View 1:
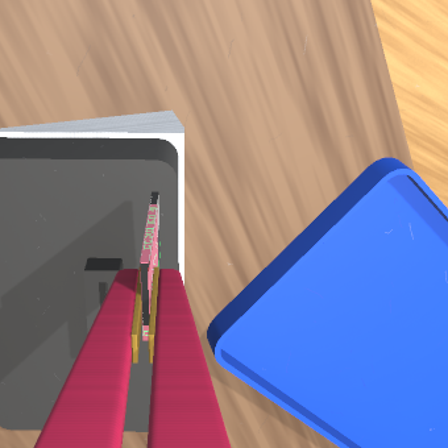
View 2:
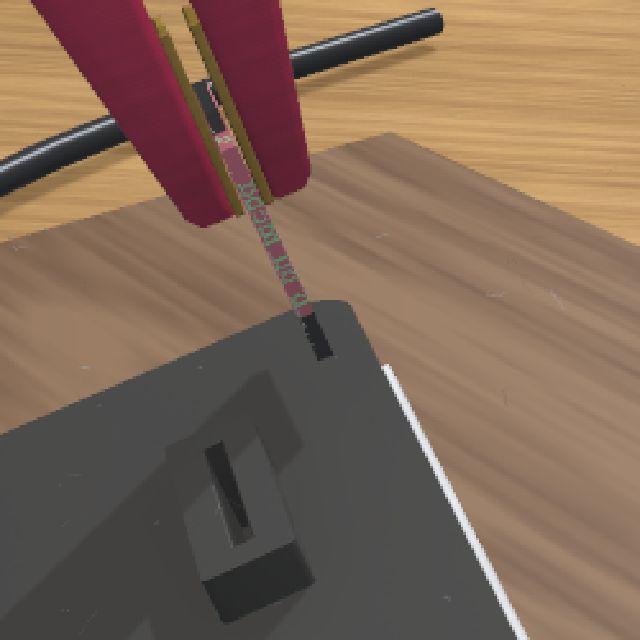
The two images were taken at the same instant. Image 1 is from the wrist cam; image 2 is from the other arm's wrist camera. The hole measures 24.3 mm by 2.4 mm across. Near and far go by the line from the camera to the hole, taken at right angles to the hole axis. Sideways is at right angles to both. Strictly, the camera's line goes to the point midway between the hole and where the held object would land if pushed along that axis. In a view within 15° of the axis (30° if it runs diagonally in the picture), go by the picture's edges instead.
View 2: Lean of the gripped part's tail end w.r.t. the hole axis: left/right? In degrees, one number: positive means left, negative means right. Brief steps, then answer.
Leading end at (308, 318)
30 mm back along its center line: (218, 126)
If it were straight, that would be at (221, 122)
The difference has a component of 5.0 px left
At about 8.11 px/mm, that's 5.0 / 8.11 = 0.6 mm
Its tail end leans asin(0.6 / 30) = 1° that way, so its leading end points right
Final answer: 1

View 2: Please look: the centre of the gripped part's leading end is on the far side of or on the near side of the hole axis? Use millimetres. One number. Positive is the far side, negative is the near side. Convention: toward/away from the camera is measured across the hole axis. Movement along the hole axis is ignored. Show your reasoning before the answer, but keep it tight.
View 2: leading end at (308, 318), hole at (226, 491)
View 1: leading end at (156, 226), hole at (104, 314)
Let g be the gap along the axis, d the offset away from view 2's camera, and s the offset to the right in view 2
s ≈ 17.9 mm
In view 2 it looks 15.9 mm out along the axis: 0.87 g + 0.49 d - 0.02 s = 15.9
In view 1 it looks -26.2 mm out along the axis: 0.66 g - 0.73 d - 0.18 s = -26.2
Solving: g = 0.6 mm, d = 32.1 mm
Final answer: 32.1

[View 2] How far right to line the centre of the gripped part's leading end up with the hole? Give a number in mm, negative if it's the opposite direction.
-17.9
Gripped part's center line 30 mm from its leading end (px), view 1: (146, 297)
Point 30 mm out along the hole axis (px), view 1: (87, 394)
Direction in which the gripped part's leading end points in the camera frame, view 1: [0.04, -0.35, 0.94]
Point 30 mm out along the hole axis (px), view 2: (123, 280)
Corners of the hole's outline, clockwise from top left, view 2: (202, 448), (221, 440), (252, 537), (232, 546)
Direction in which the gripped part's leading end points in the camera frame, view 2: [0.27, 0.81, 0.51]
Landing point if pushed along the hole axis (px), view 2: (309, 321)
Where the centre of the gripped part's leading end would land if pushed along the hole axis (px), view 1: (156, 225)

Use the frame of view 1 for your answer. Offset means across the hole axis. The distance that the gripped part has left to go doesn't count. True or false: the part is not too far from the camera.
True

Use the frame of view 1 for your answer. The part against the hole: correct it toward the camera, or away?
away

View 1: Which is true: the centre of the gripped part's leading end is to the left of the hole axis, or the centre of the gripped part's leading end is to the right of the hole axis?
Right
